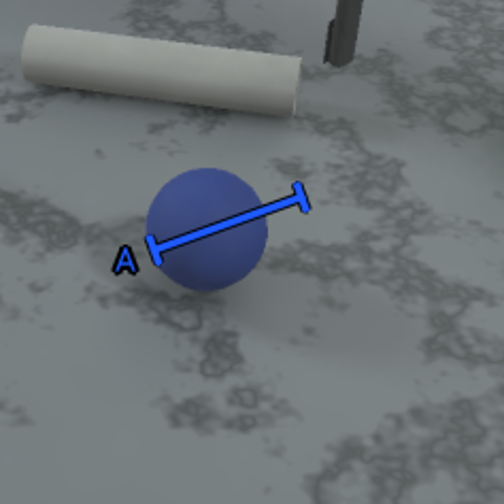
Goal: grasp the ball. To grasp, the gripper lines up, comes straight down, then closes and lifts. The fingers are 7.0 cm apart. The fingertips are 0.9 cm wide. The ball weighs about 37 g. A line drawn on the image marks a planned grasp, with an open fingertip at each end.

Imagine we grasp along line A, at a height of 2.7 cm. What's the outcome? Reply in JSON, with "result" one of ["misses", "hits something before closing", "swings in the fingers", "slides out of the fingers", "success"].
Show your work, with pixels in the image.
Open fingertips: (154, 250) and (301, 197)
Way in: clear.
The fingers overlap it by 2.2 cm from their tips.
Width at the pads: 4.8 cm
Once gripped, the pads press on it about 10° from head-on.
Weight: about 37 g
Center of mass: (206, 229), 0.3 cm horizontally from the middle of where it's gripped
The pads can hold that.
Answer: {"result": "success"}
